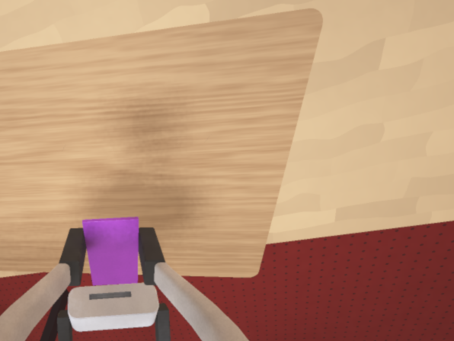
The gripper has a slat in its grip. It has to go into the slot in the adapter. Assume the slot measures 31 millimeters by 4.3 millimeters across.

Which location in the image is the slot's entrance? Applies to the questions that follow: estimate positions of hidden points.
(110, 295)

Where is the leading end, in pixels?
(115, 283)

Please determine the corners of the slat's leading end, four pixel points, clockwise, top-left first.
(93, 282), (137, 280), (137, 283), (92, 285)

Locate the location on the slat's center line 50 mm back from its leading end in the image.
(111, 229)

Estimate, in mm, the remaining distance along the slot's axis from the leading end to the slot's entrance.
28.4 mm

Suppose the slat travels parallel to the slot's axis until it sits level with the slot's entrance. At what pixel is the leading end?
(115, 301)

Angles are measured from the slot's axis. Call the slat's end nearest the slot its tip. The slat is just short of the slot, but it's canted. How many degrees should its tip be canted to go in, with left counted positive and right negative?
+3°

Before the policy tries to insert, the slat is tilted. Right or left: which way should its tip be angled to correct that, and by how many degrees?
Left, 3 degrees

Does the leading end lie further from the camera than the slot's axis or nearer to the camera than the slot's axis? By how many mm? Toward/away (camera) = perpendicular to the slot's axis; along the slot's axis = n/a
Nearer, 4.6 mm

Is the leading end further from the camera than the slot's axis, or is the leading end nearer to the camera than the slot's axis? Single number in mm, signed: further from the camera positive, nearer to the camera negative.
-4.6

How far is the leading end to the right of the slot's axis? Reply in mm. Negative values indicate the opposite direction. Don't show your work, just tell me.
3.5

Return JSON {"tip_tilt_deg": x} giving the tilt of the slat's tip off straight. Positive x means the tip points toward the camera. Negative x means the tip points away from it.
{"tip_tilt_deg": 6}
